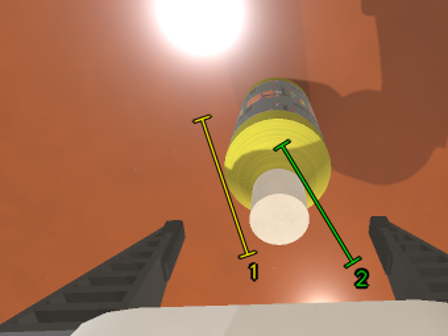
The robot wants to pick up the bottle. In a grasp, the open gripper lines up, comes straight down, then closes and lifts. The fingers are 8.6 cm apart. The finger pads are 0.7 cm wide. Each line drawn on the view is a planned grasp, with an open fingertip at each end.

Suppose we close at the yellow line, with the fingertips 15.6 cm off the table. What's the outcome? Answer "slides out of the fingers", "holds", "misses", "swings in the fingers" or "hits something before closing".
misses
